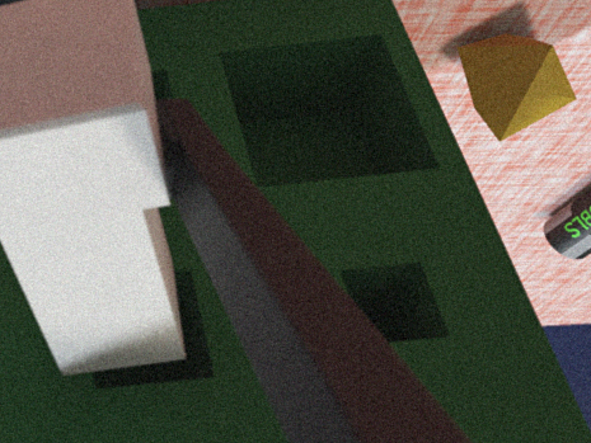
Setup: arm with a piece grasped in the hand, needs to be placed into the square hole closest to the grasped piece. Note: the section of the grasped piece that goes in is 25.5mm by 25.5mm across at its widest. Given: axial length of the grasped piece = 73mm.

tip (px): (119, 316)
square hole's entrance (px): (144, 327)
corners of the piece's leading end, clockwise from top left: (61, 278), (171, 261), (185, 358), (62, 375)
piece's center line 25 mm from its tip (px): (93, 242)
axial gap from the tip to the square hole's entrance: 8.0 mm
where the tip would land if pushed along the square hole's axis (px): (118, 330)

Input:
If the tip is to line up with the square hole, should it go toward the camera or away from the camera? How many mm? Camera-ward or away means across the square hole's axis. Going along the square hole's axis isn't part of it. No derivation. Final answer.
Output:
1.6 mm away

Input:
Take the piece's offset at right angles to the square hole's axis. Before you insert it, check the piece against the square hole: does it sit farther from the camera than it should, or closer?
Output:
Closer

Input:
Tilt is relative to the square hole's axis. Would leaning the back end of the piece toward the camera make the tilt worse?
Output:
No

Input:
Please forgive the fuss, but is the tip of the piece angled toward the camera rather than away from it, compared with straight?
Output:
Yes

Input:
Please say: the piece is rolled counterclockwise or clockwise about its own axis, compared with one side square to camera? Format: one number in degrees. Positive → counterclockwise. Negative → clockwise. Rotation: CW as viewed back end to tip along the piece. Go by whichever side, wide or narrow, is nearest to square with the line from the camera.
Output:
-12.5

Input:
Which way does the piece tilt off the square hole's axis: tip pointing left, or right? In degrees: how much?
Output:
14.1° right

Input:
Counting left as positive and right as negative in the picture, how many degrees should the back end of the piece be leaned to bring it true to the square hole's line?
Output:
-14.1°

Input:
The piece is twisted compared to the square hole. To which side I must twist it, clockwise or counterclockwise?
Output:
Counterclockwise

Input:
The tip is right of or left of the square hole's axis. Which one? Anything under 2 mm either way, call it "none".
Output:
left

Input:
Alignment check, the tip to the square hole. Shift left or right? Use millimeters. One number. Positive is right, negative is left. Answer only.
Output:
5.7
